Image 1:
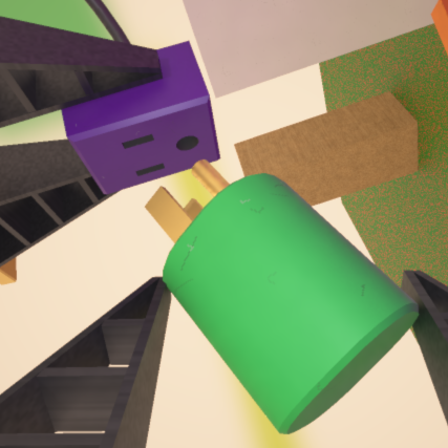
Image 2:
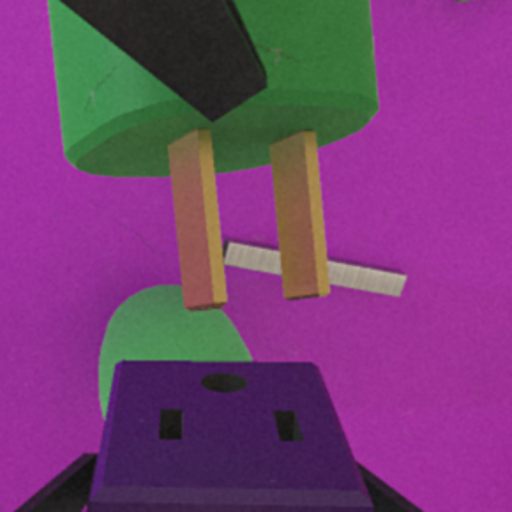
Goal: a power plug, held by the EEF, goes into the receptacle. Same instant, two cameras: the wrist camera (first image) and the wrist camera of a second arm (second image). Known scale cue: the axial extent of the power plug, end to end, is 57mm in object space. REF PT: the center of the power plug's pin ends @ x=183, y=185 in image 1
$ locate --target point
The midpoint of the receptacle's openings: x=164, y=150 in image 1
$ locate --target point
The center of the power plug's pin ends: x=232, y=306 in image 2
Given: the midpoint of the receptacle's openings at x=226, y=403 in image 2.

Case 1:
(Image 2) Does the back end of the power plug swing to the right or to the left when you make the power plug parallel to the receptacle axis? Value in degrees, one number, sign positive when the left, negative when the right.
-8
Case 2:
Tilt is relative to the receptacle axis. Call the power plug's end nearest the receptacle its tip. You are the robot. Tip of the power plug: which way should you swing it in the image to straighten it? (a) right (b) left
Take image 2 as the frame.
b
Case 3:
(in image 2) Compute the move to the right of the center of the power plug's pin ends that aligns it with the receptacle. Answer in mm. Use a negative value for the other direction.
0
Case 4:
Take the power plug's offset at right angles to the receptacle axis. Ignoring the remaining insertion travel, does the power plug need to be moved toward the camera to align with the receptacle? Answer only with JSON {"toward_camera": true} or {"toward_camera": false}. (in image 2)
{"toward_camera": true}
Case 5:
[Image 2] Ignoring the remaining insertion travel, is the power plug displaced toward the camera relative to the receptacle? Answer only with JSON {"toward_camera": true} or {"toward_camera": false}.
{"toward_camera": false}
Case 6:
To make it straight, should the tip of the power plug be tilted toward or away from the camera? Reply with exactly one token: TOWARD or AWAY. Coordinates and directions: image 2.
AWAY
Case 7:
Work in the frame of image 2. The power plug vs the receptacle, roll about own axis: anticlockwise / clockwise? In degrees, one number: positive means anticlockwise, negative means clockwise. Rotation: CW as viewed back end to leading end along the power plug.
29
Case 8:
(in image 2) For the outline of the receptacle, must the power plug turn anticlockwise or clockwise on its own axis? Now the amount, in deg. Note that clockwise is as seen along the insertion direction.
clockwise, 29°
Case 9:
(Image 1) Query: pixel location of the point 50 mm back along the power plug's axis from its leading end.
x=330, y=345
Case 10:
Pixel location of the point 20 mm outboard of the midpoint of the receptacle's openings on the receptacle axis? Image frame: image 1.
x=185, y=219
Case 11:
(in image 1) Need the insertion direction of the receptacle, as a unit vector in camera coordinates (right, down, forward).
[-0.31, -0.85, 0.43]
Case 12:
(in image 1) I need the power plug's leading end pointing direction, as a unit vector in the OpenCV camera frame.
[-0.61, -0.64, 0.47]
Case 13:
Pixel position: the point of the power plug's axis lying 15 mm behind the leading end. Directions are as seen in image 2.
x=218, y=170
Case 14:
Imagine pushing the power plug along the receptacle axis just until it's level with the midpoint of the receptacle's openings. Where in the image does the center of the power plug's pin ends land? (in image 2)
x=228, y=397
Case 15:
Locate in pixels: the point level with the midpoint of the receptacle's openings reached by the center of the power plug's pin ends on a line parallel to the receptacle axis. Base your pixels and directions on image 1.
x=171, y=148
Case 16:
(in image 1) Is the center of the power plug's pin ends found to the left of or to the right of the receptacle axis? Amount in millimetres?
right, 2 mm
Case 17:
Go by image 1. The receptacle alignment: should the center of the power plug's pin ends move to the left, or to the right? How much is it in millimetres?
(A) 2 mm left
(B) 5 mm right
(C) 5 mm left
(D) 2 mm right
A
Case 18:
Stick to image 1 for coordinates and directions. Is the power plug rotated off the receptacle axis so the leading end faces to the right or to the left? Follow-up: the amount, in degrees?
left, 20°
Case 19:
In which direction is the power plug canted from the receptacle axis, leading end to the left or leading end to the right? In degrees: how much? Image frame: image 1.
left, 20°
